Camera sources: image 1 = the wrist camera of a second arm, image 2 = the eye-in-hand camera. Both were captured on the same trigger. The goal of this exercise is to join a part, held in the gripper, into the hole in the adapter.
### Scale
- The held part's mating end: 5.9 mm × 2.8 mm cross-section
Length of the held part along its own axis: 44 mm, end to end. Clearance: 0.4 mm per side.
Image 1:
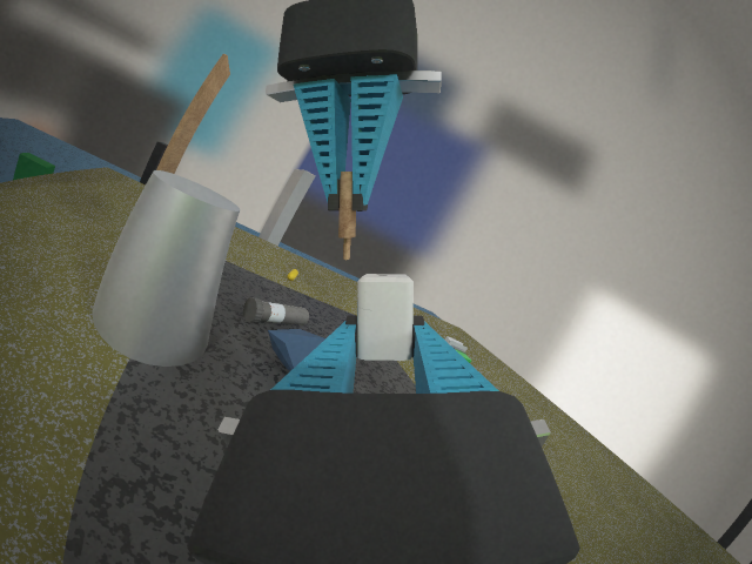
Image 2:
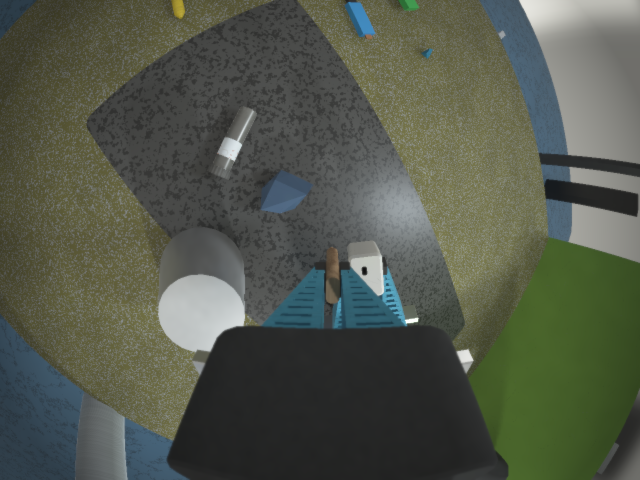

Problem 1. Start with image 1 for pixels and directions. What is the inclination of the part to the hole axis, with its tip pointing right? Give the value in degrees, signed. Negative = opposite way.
-1
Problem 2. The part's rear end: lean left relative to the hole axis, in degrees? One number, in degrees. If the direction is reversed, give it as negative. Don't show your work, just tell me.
-1
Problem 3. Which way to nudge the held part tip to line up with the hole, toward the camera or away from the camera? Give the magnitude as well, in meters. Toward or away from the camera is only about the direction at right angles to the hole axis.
Toward, 0.0199 m
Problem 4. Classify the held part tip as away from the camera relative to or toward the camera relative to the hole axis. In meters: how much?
Away, 0.0199 m
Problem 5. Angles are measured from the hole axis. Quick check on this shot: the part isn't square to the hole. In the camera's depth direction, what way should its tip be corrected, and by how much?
Toward the camera, 9°
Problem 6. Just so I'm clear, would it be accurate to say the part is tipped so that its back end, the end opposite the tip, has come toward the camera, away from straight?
Yes
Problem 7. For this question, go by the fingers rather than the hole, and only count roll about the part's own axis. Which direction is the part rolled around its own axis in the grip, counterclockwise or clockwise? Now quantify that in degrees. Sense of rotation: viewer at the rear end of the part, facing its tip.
Unclear from this view: probably between 21 degrees clockwise and 8 degrees counterclockwise. A closer look or another angle would help.
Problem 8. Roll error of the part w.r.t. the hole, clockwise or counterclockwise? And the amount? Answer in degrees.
Hard to tell from this view: probably between 20 degrees clockwise and 9 degrees counterclockwise. I'd look again from closer, or from another side.
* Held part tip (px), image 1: (346, 259)
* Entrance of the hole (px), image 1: (383, 275)
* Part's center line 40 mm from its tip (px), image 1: (349, 181)
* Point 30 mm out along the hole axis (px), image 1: (383, 208)
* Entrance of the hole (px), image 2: (364, 271)
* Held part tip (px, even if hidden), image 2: (331, 250)
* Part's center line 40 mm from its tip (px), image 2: (332, 286)
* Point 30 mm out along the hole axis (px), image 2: (368, 290)
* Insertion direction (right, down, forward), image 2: [0.09, -0.25, 0.97]
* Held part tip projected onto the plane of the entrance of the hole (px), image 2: (332, 247)
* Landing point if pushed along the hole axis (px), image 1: (346, 272)
